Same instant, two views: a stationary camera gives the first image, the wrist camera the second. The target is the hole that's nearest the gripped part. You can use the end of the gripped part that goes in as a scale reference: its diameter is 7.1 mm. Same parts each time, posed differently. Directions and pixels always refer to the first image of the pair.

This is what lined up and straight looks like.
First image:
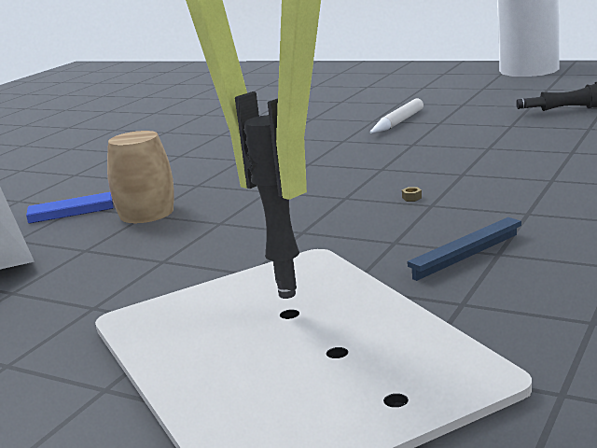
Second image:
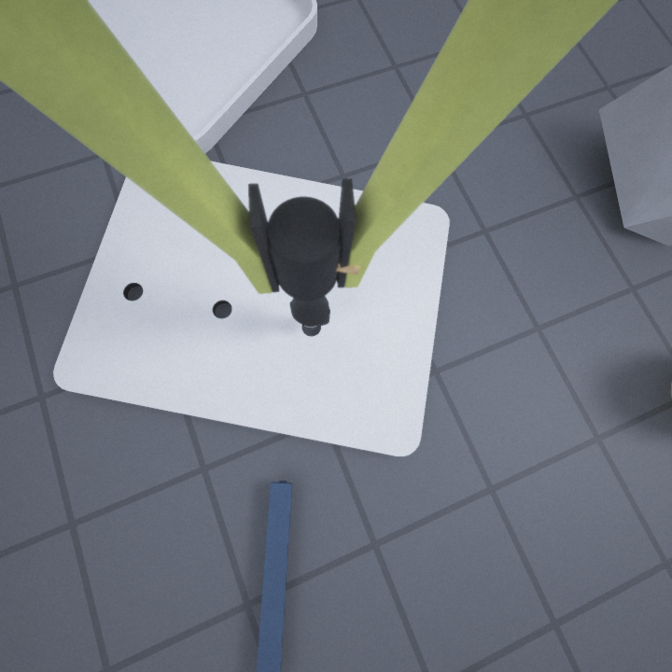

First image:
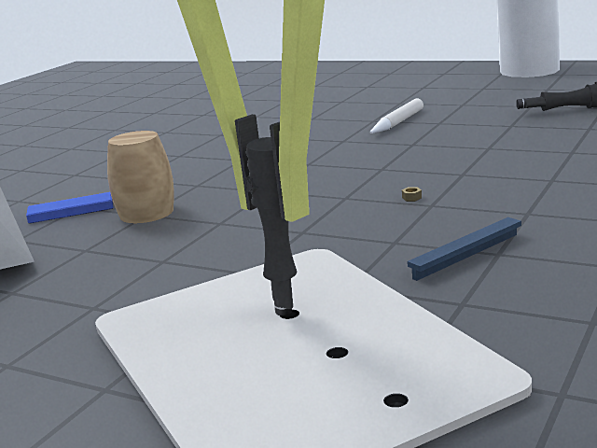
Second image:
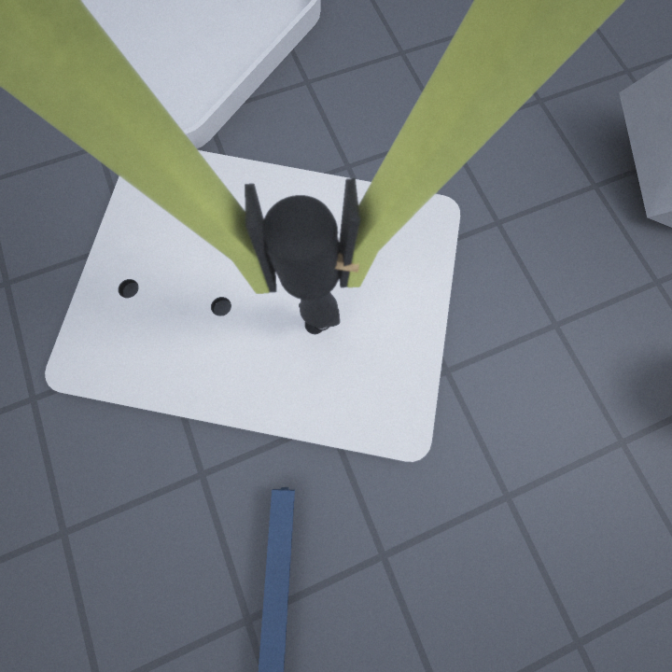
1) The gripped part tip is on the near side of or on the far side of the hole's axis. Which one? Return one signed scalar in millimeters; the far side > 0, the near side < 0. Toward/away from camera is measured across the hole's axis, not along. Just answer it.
2.1
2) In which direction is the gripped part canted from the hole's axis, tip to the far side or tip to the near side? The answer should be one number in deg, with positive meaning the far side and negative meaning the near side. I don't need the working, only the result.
3
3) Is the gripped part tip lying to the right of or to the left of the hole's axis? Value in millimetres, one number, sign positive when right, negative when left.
-2.3
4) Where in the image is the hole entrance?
(289,314)
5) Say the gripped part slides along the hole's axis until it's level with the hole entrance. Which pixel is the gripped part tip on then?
(283,312)
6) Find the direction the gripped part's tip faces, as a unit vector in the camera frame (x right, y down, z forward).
[0.07, 0.91, 0.41]

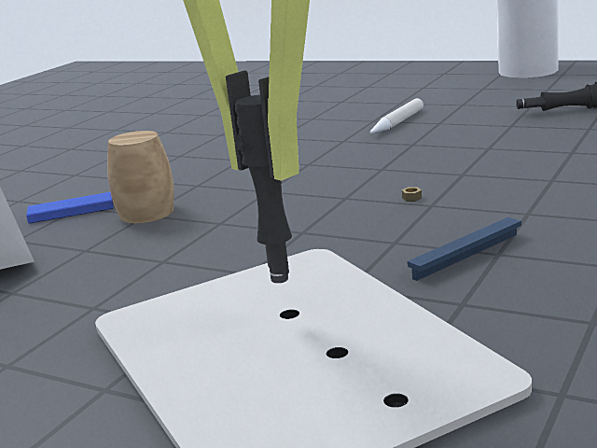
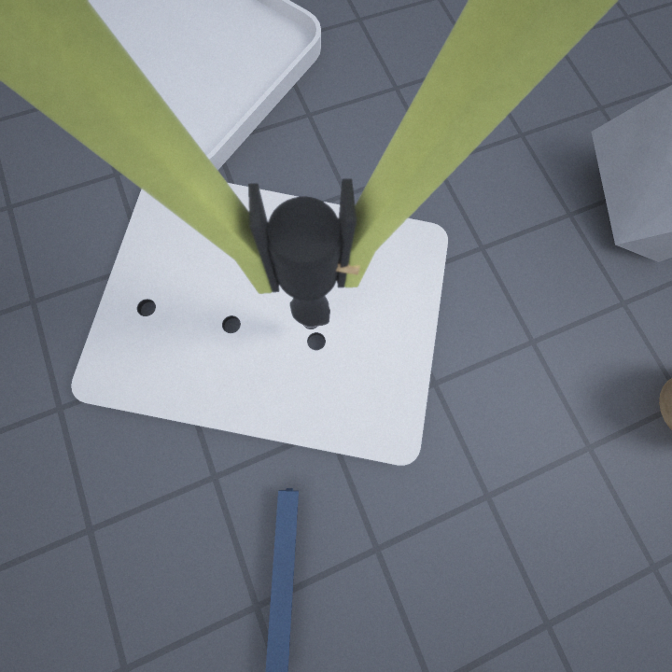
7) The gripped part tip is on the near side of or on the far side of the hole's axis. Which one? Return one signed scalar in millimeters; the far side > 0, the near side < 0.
-4.1
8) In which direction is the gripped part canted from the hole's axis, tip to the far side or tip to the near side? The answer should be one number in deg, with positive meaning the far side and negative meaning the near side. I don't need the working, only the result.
0
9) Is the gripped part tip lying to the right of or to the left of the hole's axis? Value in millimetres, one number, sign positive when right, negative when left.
-2.2
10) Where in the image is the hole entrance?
(289,314)
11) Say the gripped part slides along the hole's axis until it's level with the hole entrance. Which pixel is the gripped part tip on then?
(284,319)
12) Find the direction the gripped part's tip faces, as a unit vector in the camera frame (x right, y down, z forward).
[0.10, 0.93, 0.36]

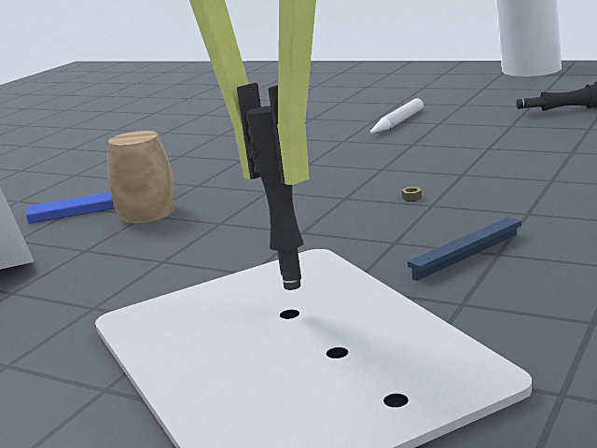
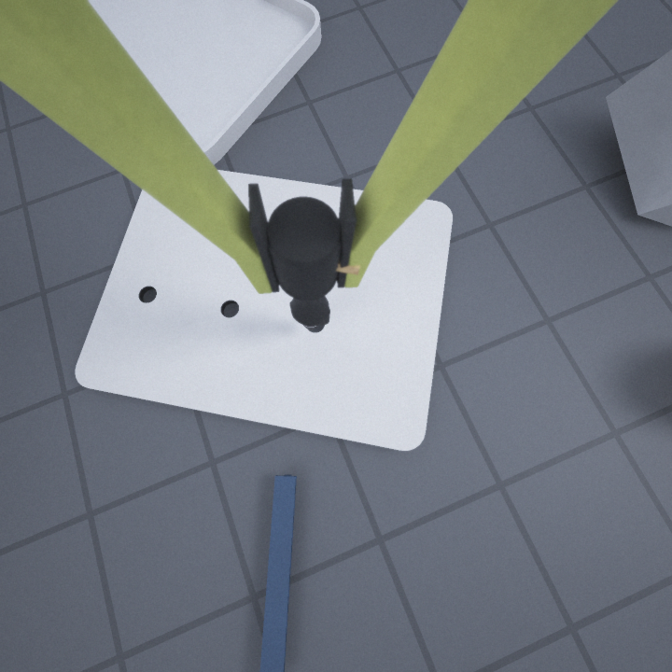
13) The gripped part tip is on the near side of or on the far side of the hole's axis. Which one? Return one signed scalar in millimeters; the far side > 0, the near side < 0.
0.9
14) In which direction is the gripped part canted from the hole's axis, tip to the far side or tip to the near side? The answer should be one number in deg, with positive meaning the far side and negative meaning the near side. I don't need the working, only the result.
-5
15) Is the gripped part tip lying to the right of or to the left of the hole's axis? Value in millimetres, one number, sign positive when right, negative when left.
2.5
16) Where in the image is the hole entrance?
(289,314)
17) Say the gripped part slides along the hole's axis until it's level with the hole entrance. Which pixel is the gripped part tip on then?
(295,312)
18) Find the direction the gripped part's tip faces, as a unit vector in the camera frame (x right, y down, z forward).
[0.13, 0.95, 0.28]

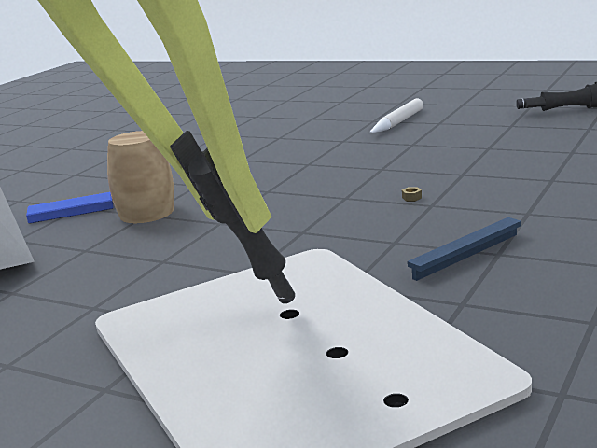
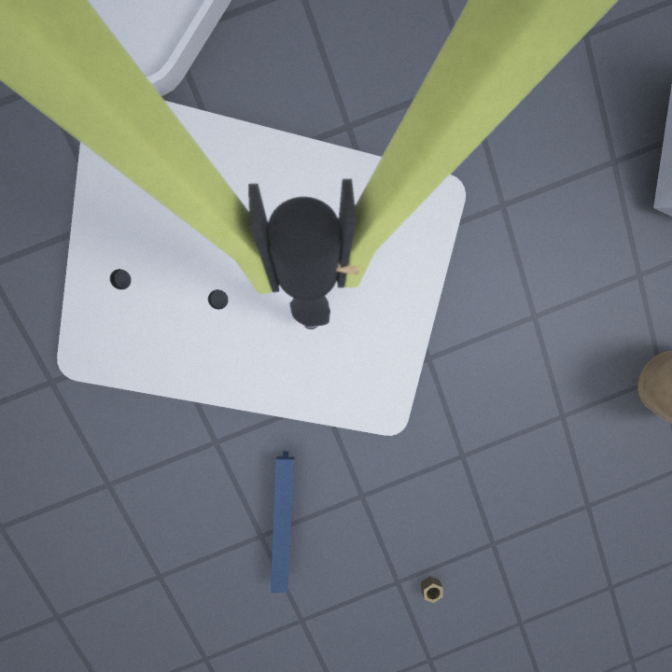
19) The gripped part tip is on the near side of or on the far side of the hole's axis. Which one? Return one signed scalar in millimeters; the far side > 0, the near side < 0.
0.1
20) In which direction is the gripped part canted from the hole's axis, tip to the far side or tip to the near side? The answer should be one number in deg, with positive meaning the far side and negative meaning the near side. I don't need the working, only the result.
16
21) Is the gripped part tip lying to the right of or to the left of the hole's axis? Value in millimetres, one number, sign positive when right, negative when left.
0.0
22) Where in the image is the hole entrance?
(289,314)
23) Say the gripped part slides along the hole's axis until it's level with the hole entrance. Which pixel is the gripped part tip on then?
(289,314)
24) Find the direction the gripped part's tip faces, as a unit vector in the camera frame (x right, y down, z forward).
[0.38, 0.72, 0.58]
